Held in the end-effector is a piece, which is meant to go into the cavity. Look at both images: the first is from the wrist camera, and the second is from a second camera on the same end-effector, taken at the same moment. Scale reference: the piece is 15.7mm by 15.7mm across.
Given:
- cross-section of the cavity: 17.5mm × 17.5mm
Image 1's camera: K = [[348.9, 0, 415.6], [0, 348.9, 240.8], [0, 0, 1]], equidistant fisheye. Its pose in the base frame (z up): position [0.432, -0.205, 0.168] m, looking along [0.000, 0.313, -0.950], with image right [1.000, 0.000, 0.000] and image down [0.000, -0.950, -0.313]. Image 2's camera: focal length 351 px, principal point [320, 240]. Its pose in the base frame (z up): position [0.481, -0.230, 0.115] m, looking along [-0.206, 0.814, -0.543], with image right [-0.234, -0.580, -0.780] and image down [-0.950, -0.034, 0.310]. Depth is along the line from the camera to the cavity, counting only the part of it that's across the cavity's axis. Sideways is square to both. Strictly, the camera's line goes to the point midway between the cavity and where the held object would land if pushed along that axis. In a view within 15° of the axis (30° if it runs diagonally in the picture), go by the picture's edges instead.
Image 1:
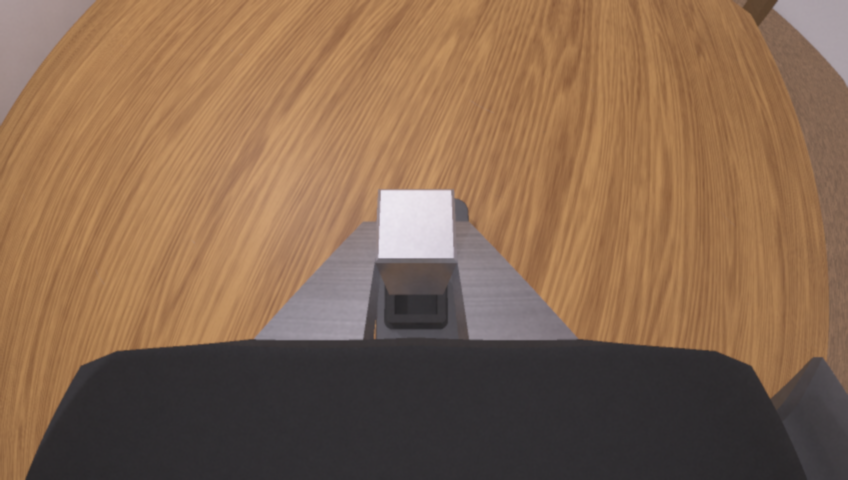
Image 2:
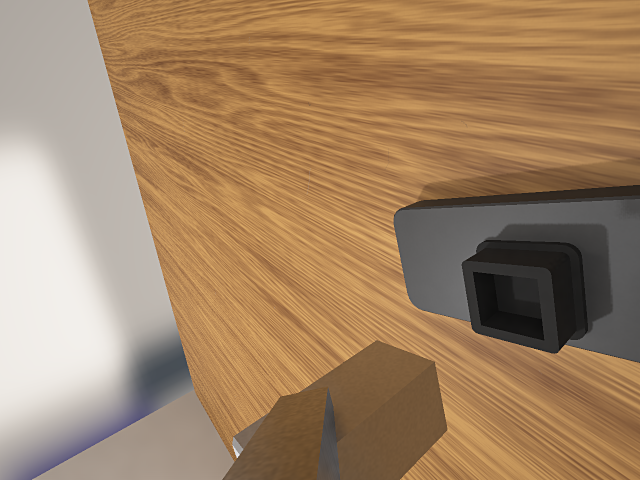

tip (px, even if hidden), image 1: [416, 268]
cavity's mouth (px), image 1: [416, 293]
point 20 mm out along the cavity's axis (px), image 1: [416, 283]
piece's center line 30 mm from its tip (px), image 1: [416, 235]
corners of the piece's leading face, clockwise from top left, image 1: [392, 245], [439, 245], [440, 292], [391, 292]
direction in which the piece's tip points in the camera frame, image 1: [0.00, 0.31, 0.95]
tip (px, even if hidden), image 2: [412, 380]
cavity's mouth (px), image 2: [506, 304]
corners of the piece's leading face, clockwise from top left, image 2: [381, 342], [434, 361], [446, 423], [393, 395]
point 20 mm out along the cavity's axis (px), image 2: [466, 337]
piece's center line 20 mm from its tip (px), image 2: [343, 437]
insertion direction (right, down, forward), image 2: [0.78, -0.31, 0.54]
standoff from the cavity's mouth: 40.5 mm
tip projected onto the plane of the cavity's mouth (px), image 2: [504, 303]
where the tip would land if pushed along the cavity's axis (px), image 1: [416, 292]
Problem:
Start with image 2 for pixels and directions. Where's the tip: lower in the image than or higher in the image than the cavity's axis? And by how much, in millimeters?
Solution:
higher, 0.4 mm
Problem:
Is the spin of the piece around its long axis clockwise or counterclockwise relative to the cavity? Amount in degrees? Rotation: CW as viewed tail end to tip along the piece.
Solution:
0°
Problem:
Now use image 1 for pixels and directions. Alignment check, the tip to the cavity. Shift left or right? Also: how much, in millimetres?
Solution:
0.0 mm
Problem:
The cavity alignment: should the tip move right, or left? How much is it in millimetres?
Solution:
0.0 mm
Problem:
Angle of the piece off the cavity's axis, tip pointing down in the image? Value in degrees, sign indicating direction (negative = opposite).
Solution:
0
